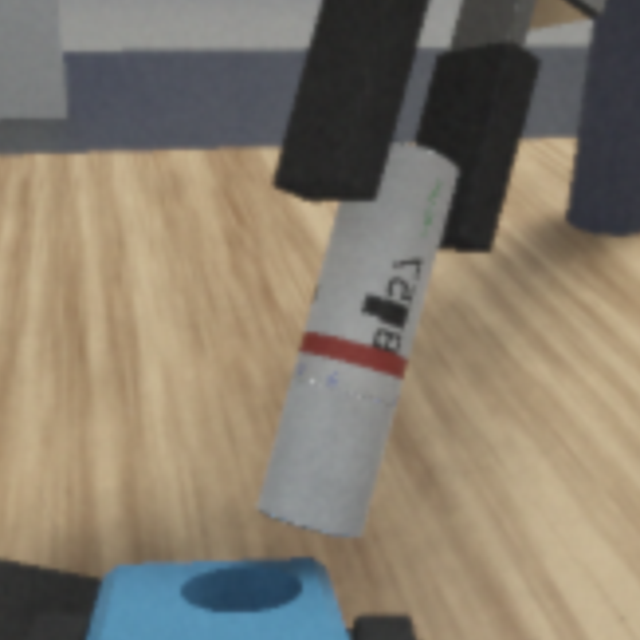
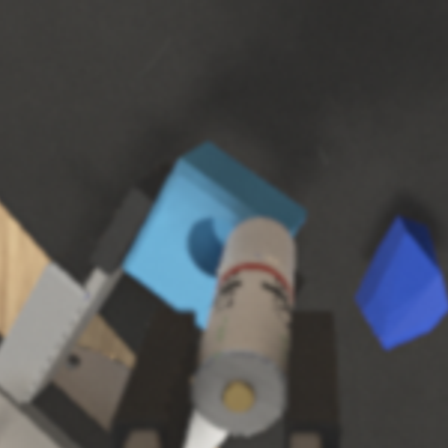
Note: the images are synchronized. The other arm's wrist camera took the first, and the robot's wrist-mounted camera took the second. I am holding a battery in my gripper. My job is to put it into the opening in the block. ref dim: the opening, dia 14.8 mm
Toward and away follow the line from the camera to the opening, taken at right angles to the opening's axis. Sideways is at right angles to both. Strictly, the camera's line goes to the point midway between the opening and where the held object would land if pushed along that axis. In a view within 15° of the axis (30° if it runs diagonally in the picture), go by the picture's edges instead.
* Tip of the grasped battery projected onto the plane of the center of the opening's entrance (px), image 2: [268, 240]
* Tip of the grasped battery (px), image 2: [260, 249]
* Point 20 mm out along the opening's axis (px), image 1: [239, 426]
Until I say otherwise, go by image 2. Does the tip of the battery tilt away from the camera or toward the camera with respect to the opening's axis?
Away
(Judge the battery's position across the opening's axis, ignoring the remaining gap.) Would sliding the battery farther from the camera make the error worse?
No
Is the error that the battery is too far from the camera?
No
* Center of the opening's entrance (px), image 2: [216, 248]
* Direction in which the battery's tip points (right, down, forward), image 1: [-0.26, 0.96, -0.05]
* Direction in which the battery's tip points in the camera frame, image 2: [0.01, -0.23, 0.97]
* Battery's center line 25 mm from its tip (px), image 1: [358, 338]
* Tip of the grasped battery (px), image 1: [308, 524]
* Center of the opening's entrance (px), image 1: [241, 588]
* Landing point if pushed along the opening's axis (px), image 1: [308, 558]
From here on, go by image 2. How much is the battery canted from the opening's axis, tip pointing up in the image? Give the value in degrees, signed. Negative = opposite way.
14
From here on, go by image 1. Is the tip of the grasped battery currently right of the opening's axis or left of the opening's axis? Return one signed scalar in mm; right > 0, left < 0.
8.4
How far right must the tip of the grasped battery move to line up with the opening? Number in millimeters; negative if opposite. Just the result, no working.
-8.4
